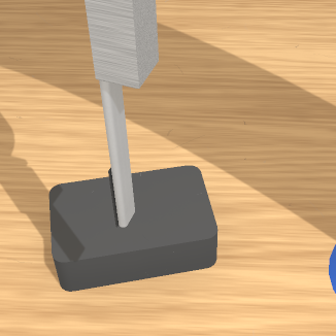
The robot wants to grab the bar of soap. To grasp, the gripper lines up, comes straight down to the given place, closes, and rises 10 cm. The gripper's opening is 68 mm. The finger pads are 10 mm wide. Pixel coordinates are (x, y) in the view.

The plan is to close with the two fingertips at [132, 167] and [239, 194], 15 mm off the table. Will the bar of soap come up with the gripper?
No
